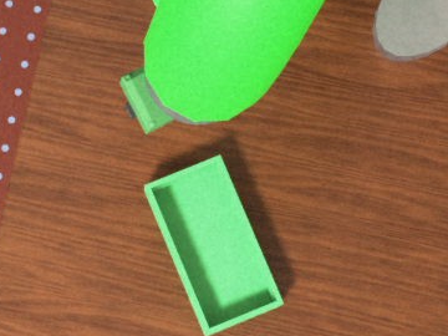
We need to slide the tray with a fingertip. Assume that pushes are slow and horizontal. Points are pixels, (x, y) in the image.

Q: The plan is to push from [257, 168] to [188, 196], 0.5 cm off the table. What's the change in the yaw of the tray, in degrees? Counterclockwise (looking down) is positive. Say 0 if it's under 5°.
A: 25

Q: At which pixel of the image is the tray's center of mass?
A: [212, 246]

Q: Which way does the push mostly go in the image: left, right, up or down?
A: left
